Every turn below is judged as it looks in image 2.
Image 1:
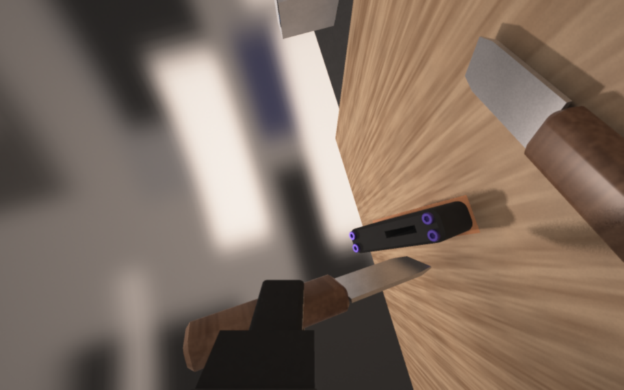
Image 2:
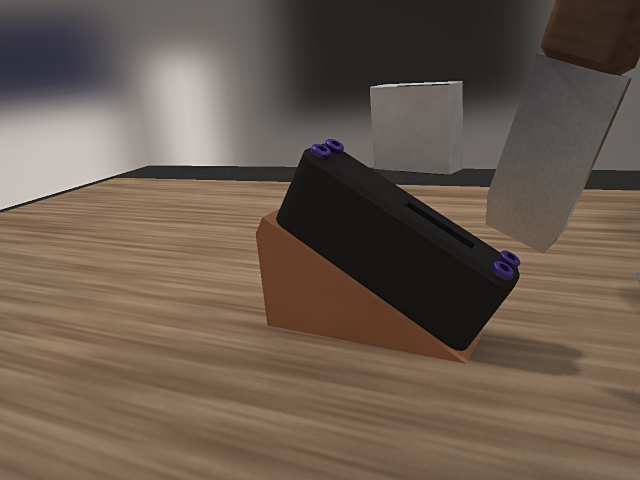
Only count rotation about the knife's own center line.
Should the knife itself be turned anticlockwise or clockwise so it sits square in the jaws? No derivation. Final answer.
Clockwise
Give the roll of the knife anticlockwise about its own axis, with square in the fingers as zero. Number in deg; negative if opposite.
11
